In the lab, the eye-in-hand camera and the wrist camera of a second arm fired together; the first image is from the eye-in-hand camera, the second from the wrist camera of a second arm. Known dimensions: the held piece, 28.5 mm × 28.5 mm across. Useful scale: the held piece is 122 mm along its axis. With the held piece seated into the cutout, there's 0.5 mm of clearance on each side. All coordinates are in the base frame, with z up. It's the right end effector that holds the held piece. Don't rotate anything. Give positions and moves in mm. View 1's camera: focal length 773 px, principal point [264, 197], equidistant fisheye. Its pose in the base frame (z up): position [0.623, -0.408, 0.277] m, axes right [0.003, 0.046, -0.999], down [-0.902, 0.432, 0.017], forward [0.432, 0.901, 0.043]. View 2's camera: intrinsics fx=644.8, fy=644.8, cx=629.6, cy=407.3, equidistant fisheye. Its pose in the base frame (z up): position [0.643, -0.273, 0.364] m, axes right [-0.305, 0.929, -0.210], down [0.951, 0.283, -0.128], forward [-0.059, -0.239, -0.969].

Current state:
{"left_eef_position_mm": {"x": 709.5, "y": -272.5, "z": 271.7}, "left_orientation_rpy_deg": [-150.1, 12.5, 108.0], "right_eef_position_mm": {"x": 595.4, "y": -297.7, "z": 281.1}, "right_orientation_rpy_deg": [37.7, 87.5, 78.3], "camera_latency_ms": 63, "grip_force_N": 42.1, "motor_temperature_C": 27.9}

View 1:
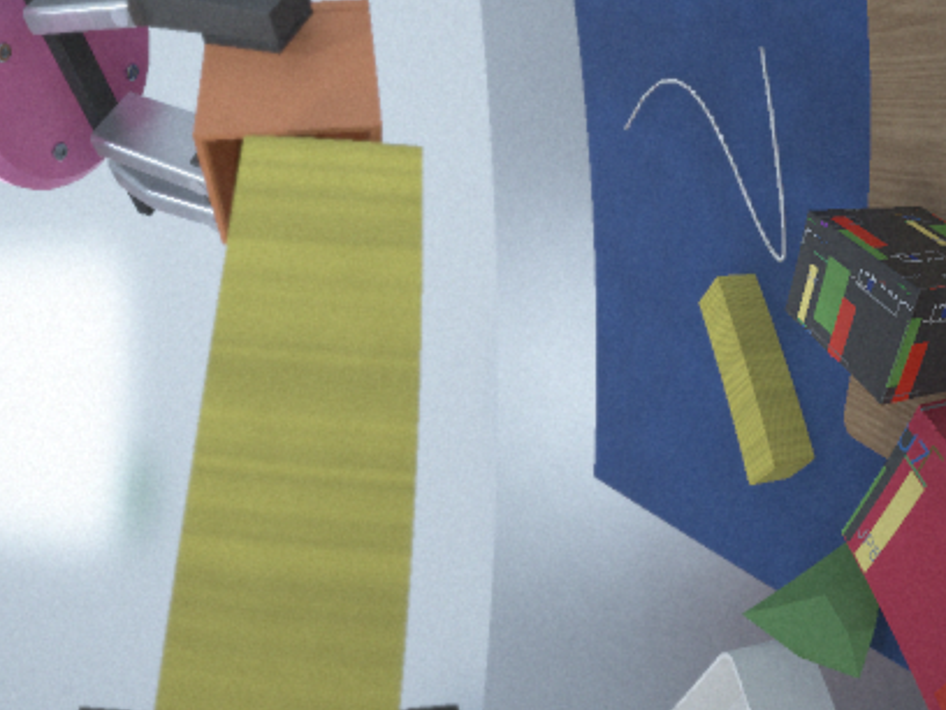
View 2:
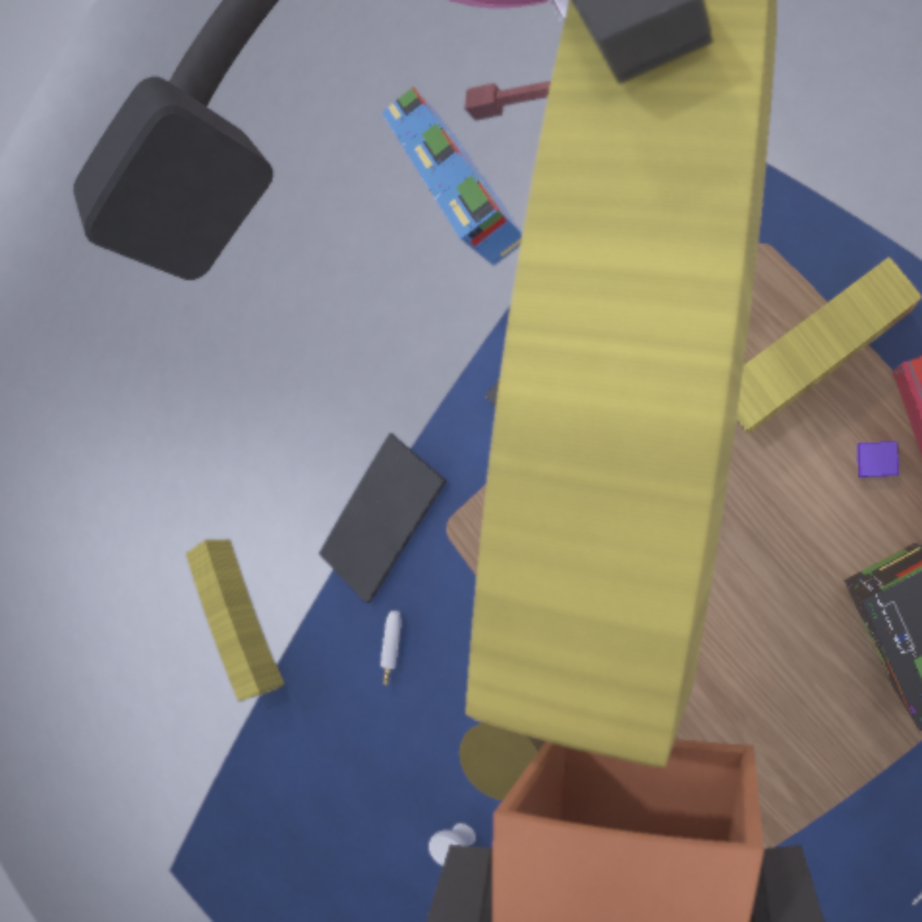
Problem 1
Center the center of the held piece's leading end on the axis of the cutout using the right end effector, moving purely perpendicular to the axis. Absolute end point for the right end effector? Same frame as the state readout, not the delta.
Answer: {"x": 593.2, "y": -287.6, "z": 287.8}
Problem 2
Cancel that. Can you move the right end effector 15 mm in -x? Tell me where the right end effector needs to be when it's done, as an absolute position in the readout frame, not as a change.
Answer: {"x": 580.4, "y": -297.7, "z": 281.1}
